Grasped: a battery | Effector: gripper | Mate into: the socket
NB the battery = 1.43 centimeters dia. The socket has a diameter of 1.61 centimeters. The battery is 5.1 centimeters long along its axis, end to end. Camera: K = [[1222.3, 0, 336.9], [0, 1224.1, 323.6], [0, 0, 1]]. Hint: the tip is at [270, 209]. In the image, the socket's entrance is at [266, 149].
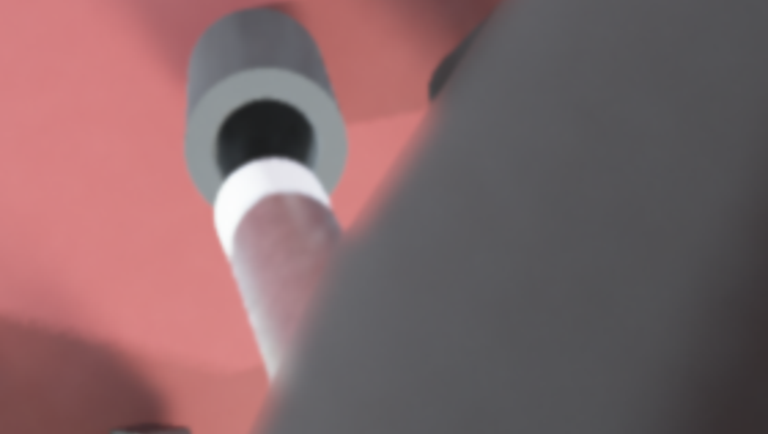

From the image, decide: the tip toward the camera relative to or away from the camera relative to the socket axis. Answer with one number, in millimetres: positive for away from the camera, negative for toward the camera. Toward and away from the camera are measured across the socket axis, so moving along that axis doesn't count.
-2.6

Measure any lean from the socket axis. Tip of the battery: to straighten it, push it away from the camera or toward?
Away

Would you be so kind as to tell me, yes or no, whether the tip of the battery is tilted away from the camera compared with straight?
No

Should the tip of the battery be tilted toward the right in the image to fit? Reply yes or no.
yes

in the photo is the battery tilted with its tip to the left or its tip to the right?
left

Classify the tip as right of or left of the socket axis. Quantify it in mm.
left, 0.5 mm

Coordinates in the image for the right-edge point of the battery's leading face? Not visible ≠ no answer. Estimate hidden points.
[323, 200]

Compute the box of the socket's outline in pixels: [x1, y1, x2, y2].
[214, 99, 317, 197]

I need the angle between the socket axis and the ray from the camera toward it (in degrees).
19°

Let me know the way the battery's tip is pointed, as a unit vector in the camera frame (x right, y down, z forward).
[-0.23, -0.49, 0.84]

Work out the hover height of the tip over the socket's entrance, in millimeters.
32.0 mm

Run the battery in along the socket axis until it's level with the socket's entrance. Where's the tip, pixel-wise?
[261, 133]

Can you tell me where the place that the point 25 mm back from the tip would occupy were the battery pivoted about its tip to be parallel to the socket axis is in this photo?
[280, 291]
